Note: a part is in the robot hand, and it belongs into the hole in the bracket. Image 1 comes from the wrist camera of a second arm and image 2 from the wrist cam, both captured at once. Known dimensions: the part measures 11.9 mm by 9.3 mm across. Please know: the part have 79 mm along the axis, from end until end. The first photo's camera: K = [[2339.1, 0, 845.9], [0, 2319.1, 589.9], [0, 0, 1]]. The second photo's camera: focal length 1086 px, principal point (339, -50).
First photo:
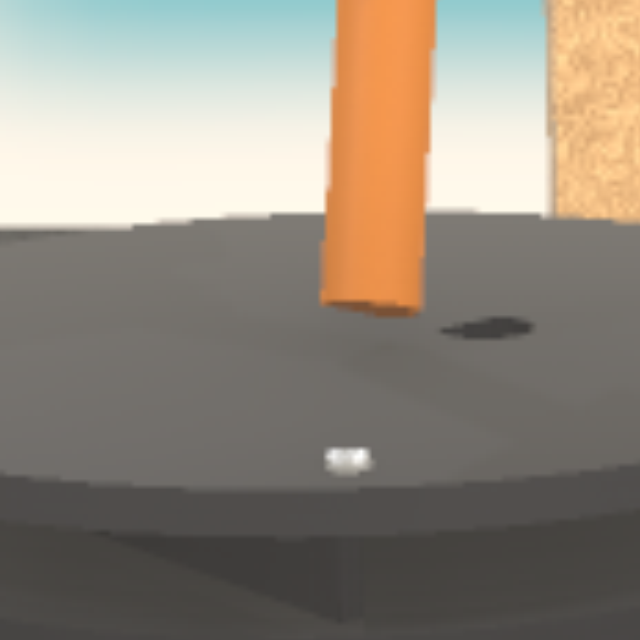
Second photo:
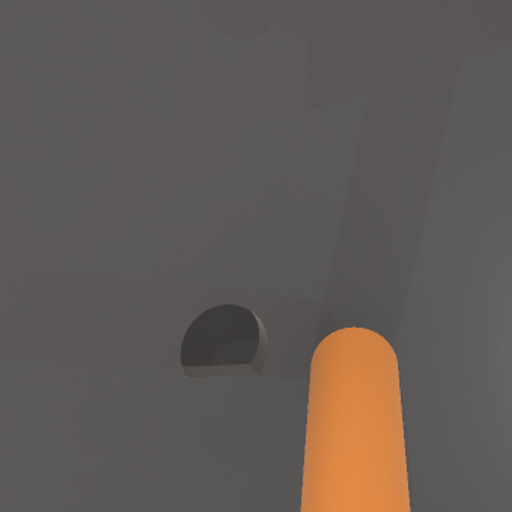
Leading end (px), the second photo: (354, 368)
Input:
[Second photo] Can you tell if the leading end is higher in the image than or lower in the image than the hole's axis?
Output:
Lower
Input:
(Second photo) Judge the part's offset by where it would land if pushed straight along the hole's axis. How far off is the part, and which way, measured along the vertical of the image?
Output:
3 mm toward the bottom
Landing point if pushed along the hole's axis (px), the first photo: (372, 348)
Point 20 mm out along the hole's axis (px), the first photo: (482, 169)
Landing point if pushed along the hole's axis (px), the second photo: (343, 358)
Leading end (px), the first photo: (370, 309)
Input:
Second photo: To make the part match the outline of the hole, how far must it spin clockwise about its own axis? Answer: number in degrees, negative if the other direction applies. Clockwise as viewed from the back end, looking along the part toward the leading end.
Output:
5.6
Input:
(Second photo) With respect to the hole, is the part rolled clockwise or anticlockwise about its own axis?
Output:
Anticlockwise
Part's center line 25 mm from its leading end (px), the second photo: (355, 481)
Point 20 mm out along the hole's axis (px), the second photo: (260, 397)
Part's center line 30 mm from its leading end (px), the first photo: (383, 63)
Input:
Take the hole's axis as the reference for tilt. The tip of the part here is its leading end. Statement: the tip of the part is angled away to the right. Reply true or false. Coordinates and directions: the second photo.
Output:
true
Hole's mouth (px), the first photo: (487, 327)
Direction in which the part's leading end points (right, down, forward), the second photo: [0.01, -0.13, 0.99]
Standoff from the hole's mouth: 5 mm
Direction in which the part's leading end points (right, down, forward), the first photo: [-0.05, 1.00, -0.03]
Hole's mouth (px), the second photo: (224, 349)
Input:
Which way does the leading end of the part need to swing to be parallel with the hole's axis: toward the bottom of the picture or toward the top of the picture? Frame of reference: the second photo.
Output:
Down
